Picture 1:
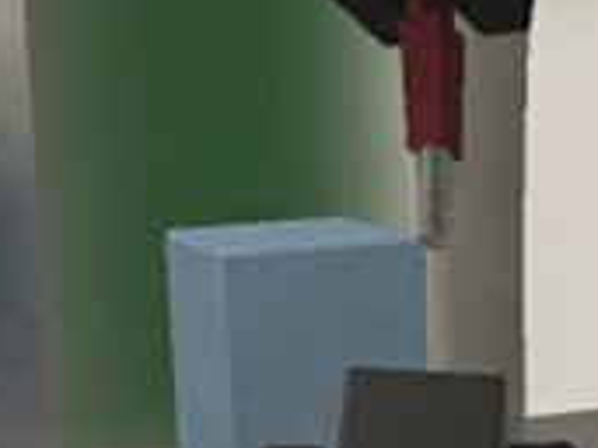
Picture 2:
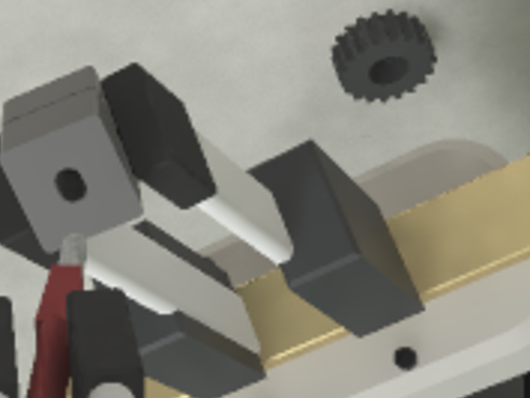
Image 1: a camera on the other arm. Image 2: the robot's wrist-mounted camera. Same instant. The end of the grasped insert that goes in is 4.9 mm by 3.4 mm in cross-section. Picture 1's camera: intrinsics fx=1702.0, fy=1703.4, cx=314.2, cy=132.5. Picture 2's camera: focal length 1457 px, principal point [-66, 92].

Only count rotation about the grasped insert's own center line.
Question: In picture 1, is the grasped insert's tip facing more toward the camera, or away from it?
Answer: Toward
